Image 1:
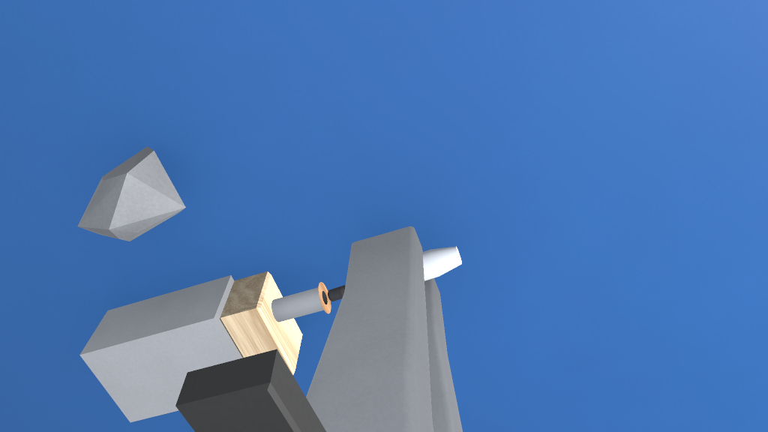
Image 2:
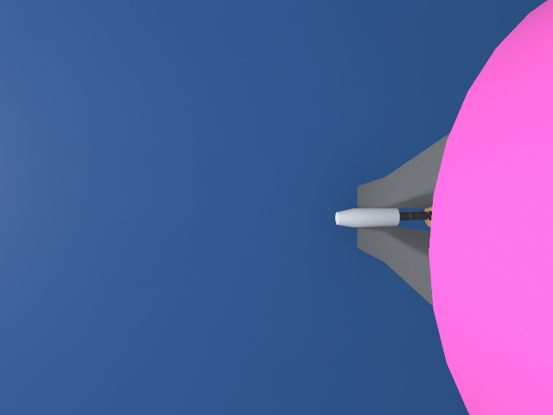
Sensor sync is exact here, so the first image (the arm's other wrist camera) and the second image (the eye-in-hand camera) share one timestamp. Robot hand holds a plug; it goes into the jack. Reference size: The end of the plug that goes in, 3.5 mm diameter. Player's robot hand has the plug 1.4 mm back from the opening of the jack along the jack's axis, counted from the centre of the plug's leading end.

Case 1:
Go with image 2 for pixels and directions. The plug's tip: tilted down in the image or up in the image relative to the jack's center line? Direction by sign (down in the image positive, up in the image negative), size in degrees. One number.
-1
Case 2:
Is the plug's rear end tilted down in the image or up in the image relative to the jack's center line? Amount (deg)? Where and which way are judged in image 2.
Down, 1°
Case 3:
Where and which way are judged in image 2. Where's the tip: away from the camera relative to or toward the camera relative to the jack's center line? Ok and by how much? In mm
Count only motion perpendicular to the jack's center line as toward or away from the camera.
0 mm
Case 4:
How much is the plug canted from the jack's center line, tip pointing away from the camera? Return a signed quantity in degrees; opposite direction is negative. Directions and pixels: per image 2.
-2
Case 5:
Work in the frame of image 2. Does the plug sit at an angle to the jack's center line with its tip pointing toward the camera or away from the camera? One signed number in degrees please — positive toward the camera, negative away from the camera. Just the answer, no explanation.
2
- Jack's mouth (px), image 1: (324, 297)
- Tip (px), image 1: (329, 296)
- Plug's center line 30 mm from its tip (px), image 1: (429, 264)
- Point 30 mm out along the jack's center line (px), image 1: (425, 270)
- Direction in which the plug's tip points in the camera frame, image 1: [-0.93, 0.31, 0.17]
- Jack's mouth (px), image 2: (430, 215)
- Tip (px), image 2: (427, 215)
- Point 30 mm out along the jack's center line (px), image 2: (362, 216)
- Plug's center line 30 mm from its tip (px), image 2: (357, 217)
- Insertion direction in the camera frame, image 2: [0.98, 0.00, 0.18]
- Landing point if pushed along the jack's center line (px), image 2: (430, 215)
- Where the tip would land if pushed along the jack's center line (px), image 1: (324, 297)
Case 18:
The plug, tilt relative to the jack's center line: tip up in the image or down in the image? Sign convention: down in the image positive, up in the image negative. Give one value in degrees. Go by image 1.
2
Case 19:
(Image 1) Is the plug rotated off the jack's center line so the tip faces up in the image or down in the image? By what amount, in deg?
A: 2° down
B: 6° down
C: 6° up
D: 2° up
A
